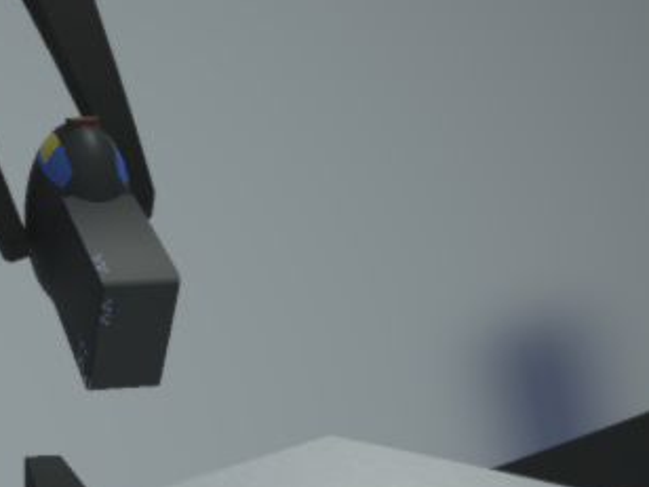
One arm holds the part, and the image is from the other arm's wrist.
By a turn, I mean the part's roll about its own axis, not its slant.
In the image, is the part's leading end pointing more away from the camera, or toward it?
Toward
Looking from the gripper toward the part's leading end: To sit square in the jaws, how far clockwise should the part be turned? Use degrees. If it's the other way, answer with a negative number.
16
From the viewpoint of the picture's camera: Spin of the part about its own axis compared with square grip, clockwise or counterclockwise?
Clockwise
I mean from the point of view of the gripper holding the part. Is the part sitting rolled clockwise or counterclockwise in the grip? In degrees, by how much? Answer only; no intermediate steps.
Counterclockwise, 16 deg
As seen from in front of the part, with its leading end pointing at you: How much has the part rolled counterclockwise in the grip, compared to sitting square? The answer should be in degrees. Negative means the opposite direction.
-16
